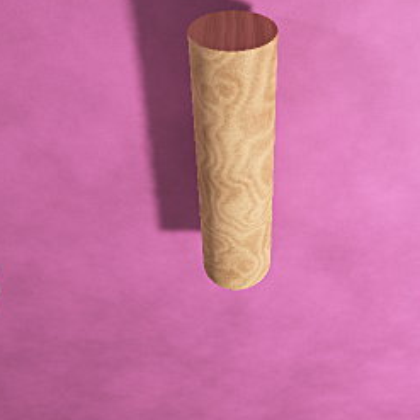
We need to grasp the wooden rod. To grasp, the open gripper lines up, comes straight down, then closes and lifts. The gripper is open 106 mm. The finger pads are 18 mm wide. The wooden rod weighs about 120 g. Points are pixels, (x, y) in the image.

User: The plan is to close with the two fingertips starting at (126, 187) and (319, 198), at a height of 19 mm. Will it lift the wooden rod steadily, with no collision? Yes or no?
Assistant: Yes
